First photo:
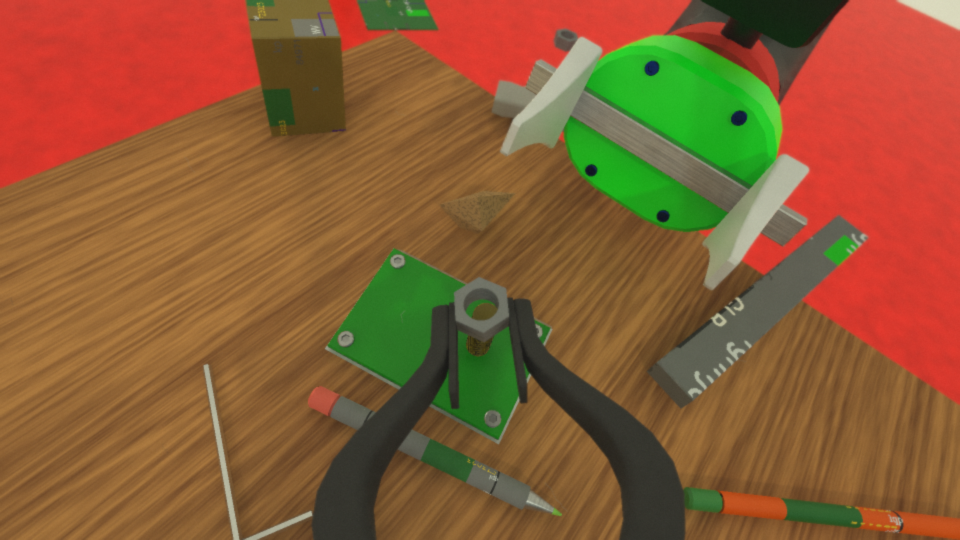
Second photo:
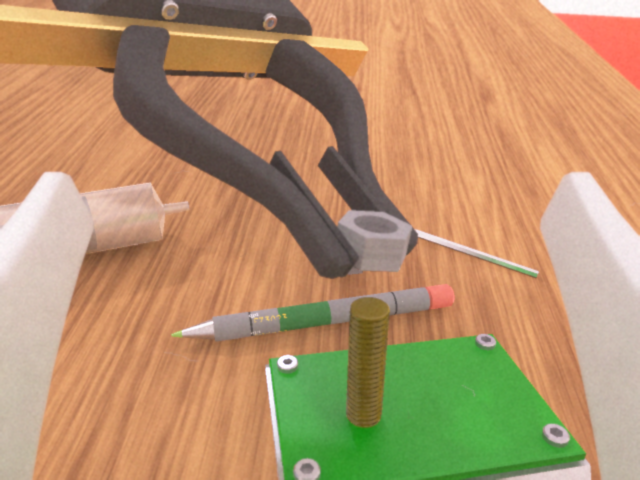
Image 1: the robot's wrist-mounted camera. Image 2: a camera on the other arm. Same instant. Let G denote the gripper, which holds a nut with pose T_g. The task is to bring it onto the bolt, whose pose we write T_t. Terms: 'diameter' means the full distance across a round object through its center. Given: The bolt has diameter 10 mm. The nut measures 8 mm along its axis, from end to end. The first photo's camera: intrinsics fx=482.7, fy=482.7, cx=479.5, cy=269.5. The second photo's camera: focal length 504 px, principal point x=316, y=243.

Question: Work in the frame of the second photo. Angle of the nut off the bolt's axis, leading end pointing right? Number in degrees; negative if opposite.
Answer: -7
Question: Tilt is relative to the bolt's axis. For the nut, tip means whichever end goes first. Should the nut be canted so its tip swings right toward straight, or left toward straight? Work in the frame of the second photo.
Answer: Right
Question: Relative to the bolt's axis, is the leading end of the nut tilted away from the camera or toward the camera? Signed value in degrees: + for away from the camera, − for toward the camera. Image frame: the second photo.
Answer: -3
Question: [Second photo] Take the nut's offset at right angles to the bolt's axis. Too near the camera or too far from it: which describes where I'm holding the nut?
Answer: Too far from it.
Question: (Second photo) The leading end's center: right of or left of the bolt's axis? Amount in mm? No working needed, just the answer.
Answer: 0.7 mm left
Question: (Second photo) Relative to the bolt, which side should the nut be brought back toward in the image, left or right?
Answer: Right
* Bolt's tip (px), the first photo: x=486, y=315
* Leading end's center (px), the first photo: x=482, y=314
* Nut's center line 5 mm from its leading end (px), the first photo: x=481, y=308
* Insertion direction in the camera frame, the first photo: [-0.09, 0.42, 0.90]
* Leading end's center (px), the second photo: x=369, y=256
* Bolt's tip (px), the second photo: x=369, y=306
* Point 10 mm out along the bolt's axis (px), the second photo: x=371, y=271
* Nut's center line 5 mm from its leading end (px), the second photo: x=373, y=237
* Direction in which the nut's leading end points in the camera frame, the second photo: [-0.13, 0.90, 0.42]
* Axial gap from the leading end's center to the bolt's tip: 11.6 mm
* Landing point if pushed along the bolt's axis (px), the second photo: x=367, y=296
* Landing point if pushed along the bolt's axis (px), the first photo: x=478, y=326
